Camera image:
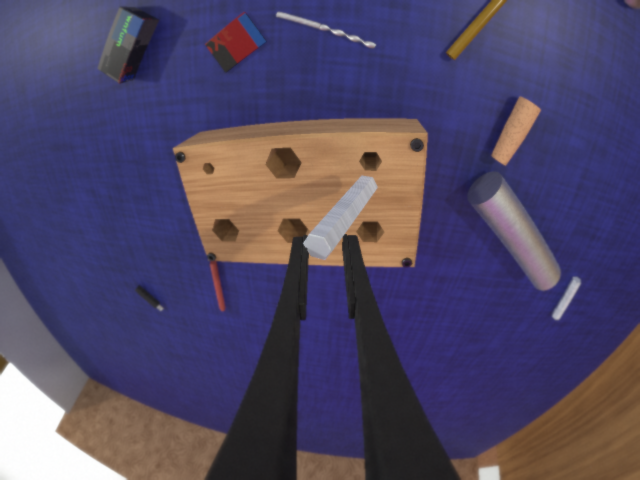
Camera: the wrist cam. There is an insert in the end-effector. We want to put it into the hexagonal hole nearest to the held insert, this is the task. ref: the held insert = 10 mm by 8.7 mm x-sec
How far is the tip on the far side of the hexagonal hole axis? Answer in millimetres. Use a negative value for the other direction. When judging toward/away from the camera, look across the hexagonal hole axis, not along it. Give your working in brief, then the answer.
Tip at (367, 185), hexagonal hole at (370, 161)
Gap along the axis ≈ 20.7 mm
Pushed straight in, it lands at (367, 168)
Its miss has a component of 6.8 px away from the camera
Scale that way ≈ 1.86 px/mm
Offset = 6.8 / 1.86 = 3.7 mm
So: +3.7
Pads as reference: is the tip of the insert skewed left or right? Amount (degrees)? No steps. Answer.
26° right
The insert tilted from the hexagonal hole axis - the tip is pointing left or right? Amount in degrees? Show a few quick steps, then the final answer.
Tip at (367, 185)
50 mm back along its center line: (317, 247)
If it were straight, that would be at (365, 255)
The difference has a component of 49.1 px left
At about 3.3 px/mm, that's 49.1 / 3.3 = 14.9 mm
Its rear end leans asin(14.9 / 50) = 17° that way, so its tip points right
So: 17° right
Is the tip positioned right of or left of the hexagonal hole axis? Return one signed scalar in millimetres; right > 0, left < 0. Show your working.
Tip at (367, 185), hexagonal hole at (370, 161)
Gap along the axis ≈ 20.7 mm
Pushed straight in, it lands at (367, 168)
Its miss has a component of 3.4 px left
Scale that way ≈ 2.0 px/mm
Offset = 3.4 / 2.0 = 1.7 mm
So: -1.7
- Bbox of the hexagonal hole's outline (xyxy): [359, 151, 381, 170]
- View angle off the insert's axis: 29°
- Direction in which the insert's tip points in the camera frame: [0.43, -0.53, 0.73]
